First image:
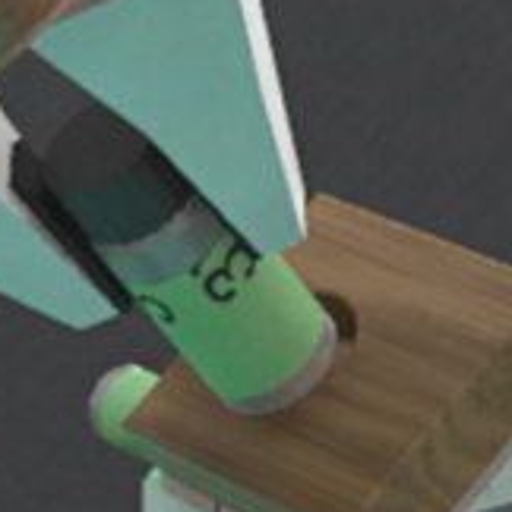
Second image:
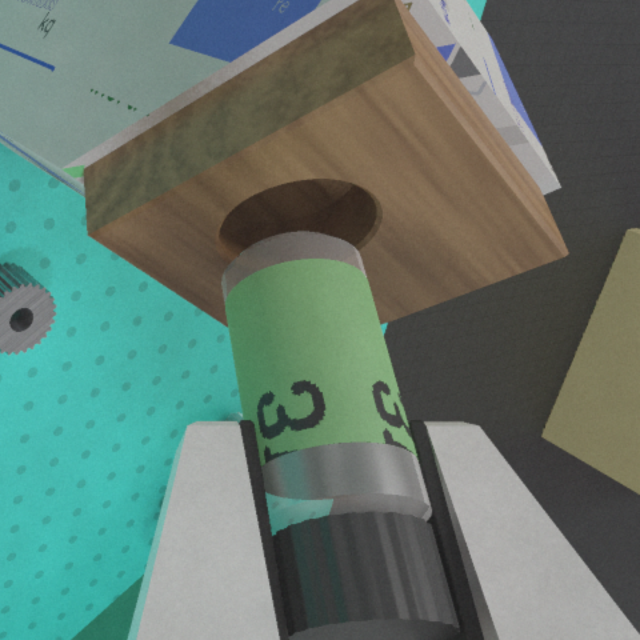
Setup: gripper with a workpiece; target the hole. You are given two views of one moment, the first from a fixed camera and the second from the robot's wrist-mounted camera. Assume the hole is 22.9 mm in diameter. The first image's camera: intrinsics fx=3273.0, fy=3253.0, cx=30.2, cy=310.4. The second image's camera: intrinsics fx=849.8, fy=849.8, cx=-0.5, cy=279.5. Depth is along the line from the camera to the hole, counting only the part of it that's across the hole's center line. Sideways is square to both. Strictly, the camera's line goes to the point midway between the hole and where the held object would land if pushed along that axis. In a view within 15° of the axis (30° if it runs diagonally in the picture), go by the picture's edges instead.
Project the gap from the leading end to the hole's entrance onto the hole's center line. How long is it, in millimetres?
1.9 mm
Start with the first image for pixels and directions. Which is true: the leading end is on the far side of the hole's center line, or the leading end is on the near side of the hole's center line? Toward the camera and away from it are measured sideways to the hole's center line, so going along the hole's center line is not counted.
Near side
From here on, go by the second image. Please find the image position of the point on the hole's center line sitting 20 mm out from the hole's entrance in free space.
(324, 347)
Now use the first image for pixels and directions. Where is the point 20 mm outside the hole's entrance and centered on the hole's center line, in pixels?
(226, 269)
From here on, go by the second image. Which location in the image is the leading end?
(287, 263)
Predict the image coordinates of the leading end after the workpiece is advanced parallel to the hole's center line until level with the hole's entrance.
(285, 254)
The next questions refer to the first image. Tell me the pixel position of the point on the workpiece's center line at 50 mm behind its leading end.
(114, 161)
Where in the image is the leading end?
(283, 369)
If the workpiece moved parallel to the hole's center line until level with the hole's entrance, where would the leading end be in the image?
(289, 376)
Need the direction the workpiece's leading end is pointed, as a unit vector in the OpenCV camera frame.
[0.53, 0.61, 0.58]
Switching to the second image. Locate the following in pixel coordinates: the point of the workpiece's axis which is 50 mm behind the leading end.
(361, 599)
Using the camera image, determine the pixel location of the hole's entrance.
(296, 231)
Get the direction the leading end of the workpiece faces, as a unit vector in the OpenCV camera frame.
[0.01, -0.83, 0.56]
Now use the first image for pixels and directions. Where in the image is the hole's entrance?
(290, 348)
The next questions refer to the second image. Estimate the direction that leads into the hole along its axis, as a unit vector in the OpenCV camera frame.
[0.01, -0.83, 0.56]
